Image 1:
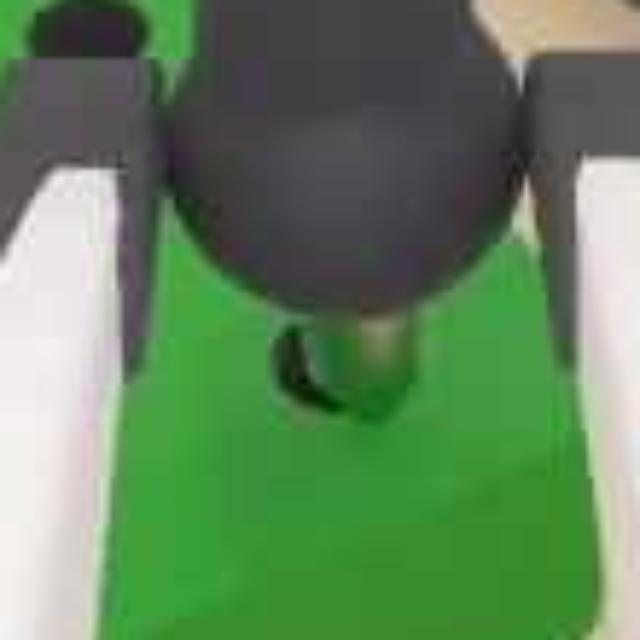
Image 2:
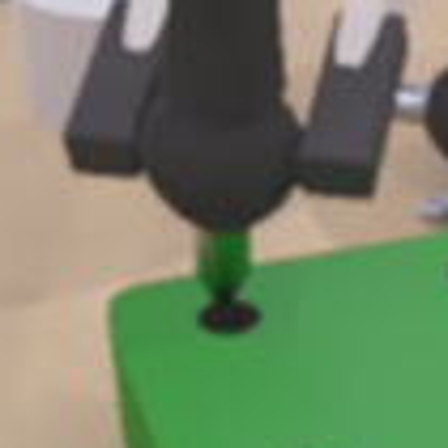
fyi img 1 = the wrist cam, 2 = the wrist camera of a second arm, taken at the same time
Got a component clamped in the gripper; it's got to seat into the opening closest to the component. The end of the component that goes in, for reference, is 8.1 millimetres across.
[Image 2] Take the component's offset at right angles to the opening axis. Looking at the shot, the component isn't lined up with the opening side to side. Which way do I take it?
Right
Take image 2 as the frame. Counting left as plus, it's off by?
0.7 mm
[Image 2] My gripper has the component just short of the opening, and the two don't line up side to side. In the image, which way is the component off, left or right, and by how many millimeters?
Left, 0.7 mm
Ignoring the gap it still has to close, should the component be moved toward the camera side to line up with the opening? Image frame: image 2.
Yes
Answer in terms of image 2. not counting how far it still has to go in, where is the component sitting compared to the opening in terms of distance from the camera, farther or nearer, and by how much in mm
farther, 4.6 mm
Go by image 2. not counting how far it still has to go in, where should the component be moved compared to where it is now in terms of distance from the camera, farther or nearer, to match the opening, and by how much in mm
nearer, 4.6 mm
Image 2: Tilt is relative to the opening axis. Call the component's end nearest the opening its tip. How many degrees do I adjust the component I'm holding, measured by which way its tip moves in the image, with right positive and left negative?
4°
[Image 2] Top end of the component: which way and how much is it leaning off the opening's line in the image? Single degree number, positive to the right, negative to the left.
4°
